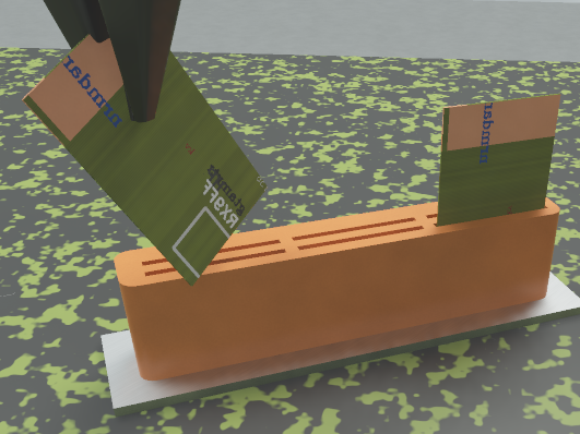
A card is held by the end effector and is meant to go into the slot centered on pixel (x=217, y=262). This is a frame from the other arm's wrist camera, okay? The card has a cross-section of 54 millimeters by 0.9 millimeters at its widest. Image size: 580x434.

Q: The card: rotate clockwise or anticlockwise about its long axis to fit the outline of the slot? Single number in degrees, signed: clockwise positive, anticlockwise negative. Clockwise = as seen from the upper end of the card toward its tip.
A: 34.4
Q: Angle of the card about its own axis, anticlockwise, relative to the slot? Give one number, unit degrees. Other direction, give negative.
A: 34.4
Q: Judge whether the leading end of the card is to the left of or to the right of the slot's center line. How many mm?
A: 6.6 mm right
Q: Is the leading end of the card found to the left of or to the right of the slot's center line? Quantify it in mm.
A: 6.6 mm right
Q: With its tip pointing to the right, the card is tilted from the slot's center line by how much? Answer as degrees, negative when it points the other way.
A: 28.1
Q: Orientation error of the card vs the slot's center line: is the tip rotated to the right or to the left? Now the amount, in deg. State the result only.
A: 28.1° right
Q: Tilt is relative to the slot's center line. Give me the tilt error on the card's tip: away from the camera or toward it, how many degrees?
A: Away from the camera, 5.7°
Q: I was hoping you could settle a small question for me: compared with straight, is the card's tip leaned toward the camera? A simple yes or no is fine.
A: No
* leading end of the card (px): (230, 235)
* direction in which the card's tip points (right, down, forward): [0.43, 0.60, 0.68]
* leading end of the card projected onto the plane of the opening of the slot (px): (233, 259)
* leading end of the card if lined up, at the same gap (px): (213, 237)
